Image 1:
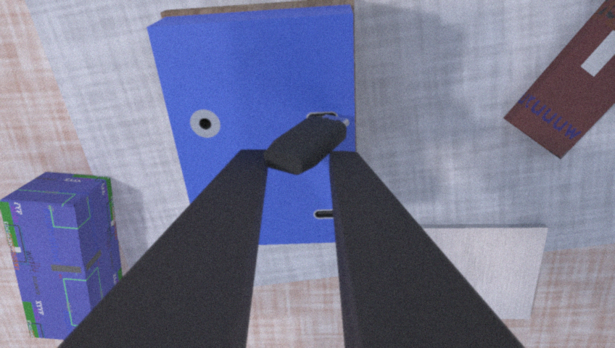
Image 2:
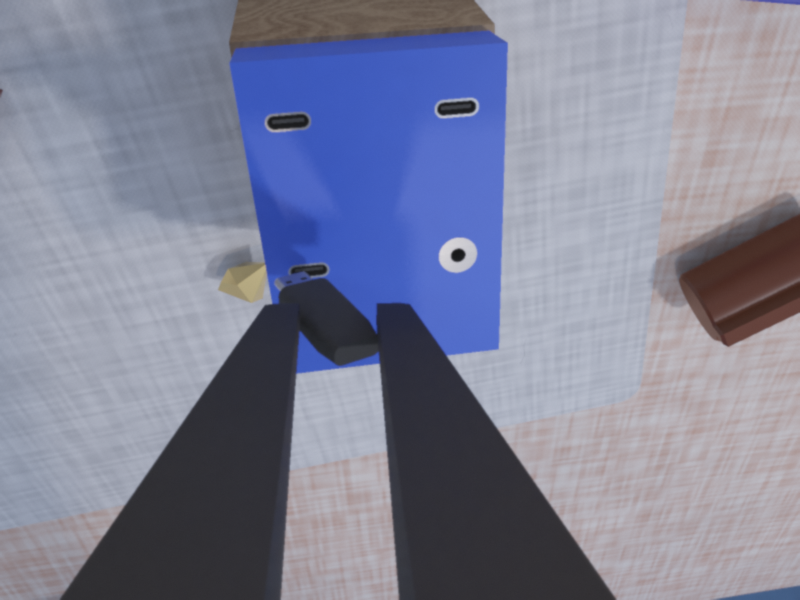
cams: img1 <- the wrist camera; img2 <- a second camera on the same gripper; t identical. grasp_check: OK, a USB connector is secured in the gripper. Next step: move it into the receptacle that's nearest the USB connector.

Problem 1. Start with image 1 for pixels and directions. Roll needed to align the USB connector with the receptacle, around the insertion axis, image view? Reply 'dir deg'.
ccw 5.4
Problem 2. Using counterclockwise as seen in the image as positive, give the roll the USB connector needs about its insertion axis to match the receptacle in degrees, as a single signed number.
5.4
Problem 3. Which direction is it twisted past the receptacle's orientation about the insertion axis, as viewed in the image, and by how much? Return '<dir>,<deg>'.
clockwise,5.4
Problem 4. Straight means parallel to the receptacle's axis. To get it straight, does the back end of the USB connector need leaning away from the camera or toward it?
Away from the camera
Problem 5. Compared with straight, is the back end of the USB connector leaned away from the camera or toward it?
Toward the camera
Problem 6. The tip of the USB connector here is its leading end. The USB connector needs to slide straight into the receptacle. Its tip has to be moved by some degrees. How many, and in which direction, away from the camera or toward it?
3.6 degrees, toward the camera.
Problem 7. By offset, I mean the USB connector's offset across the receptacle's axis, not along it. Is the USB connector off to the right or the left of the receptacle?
It's off to the right.
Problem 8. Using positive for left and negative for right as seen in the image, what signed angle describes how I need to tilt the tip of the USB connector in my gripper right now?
24.3°
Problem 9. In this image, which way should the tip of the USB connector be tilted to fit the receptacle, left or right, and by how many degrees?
Left, 24.3 degrees
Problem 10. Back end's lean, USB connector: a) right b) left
b
